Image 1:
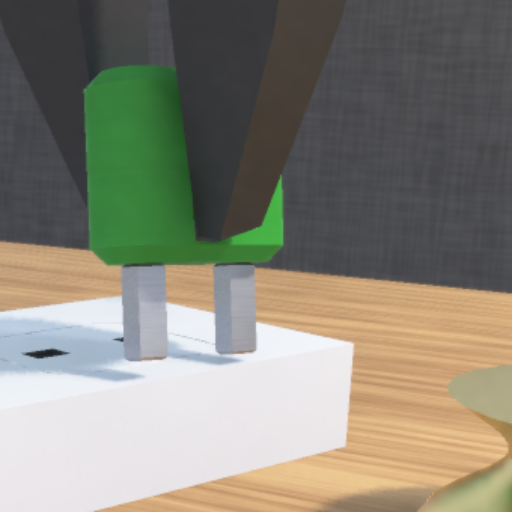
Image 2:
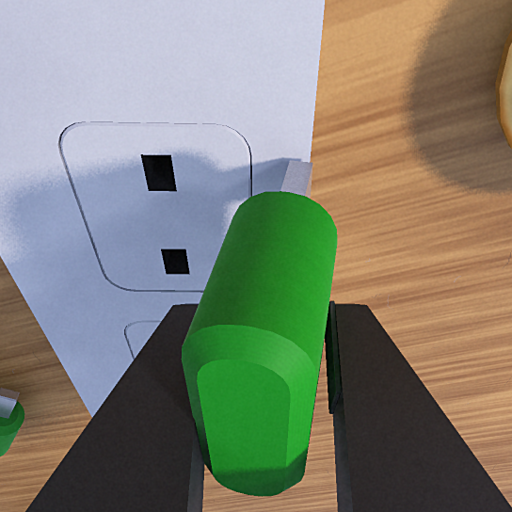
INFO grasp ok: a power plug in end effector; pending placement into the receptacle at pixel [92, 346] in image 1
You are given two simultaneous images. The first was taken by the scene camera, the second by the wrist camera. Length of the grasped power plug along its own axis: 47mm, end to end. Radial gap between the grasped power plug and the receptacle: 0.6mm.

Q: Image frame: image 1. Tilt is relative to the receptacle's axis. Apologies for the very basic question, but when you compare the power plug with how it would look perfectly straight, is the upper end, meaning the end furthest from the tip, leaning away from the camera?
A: Yes

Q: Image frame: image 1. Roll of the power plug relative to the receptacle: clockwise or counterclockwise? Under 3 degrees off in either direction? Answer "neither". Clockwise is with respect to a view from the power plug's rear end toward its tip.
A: neither

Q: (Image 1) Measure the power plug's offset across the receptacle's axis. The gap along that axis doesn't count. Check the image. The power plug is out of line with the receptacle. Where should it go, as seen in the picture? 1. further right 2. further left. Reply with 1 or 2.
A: 2

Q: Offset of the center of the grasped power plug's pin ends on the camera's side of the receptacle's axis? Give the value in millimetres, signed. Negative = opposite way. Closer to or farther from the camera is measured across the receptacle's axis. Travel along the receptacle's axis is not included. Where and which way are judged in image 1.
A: +17.9

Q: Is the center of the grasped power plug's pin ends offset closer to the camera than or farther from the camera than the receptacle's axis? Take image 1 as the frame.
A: closer

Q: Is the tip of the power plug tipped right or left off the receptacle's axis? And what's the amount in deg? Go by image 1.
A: right, 4.0 degrees

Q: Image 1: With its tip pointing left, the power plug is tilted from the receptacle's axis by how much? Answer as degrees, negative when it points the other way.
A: -4.0
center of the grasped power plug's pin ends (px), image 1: (192, 356)
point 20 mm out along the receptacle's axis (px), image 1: (94, 238)
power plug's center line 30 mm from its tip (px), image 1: (187, 179)
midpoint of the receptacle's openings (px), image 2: (168, 221)
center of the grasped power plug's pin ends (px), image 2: (297, 227)
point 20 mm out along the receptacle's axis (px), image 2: (154, 298)
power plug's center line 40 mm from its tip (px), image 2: (256, 397)
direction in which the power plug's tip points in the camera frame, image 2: [0.18, -0.74, 0.65]
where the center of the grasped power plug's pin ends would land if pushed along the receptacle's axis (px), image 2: (297, 219)
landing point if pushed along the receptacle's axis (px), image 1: (192, 371)
